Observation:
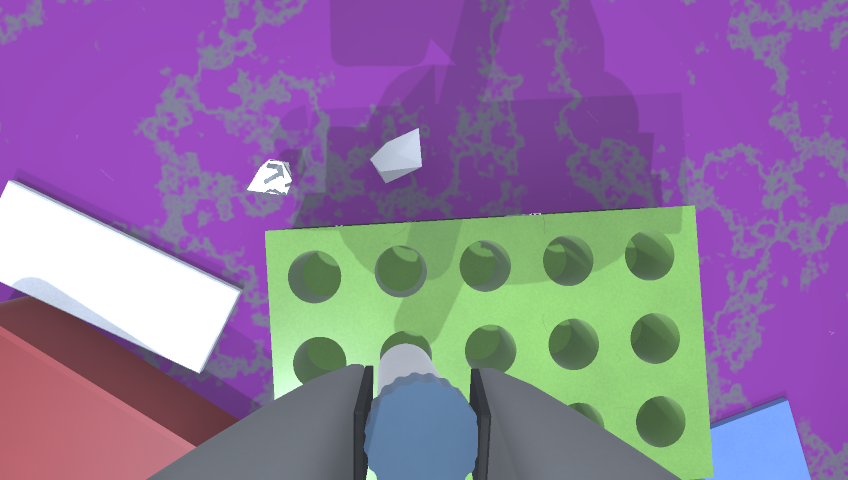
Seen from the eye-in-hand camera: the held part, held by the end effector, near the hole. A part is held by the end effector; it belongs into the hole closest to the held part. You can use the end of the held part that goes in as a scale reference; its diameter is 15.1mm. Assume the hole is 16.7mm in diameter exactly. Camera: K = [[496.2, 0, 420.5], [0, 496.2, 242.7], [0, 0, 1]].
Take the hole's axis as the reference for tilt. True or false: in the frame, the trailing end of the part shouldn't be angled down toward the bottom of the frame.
False
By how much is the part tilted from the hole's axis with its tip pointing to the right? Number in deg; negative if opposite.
-1
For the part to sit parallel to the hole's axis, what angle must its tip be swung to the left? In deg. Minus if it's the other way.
-1
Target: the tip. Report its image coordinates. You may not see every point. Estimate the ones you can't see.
(405, 370)
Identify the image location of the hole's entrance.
(406, 356)
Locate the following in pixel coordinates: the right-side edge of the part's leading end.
(429, 370)
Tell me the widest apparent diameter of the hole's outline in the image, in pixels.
53
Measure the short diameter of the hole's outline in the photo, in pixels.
52
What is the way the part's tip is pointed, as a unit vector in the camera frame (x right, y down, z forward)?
[-0.08, 0.06, 0.99]
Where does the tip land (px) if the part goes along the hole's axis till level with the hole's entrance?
(403, 354)
